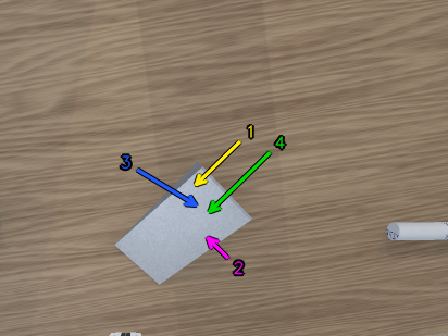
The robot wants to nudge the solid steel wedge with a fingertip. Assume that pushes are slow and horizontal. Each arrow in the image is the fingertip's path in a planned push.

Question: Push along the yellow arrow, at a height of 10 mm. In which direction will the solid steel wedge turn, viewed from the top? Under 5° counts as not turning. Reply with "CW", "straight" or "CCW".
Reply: CCW
